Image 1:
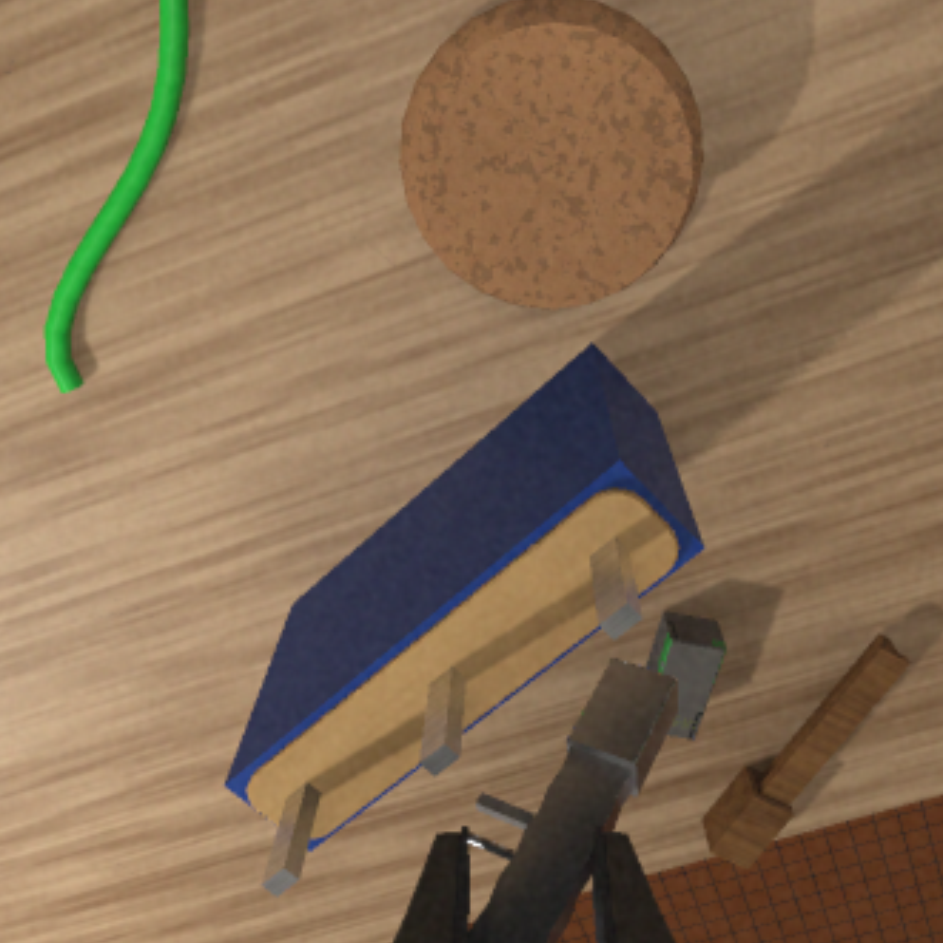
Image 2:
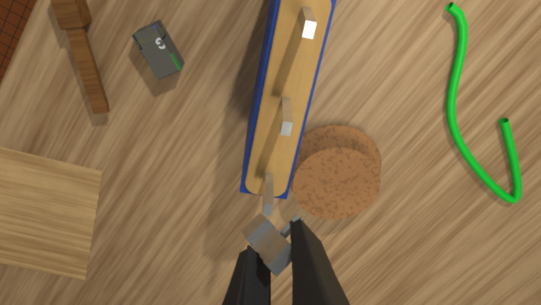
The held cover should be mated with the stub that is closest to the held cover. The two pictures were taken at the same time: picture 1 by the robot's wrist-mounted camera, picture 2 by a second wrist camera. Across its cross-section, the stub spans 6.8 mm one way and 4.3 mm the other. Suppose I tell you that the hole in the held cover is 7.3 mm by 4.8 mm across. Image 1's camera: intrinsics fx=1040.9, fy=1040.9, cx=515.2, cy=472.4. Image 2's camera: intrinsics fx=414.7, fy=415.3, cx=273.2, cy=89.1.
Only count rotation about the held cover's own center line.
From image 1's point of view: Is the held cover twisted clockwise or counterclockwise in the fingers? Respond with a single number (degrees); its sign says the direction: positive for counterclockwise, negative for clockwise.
+7
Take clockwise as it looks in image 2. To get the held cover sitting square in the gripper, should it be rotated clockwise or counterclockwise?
Clockwise
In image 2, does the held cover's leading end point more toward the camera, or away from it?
Away
